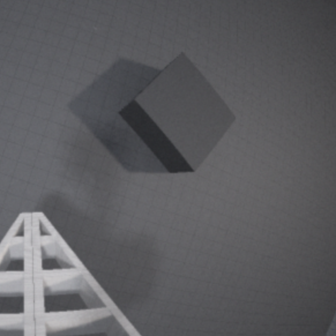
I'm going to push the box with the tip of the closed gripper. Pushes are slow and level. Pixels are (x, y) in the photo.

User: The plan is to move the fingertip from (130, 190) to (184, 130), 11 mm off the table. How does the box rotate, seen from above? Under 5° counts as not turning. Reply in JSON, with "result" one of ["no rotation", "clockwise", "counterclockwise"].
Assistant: {"result": "counterclockwise"}
